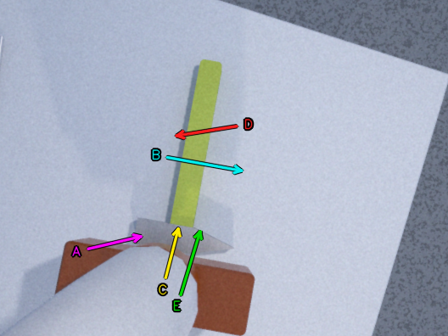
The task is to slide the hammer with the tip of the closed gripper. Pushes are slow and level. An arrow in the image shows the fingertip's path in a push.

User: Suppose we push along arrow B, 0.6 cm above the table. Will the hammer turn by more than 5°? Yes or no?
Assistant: Yes
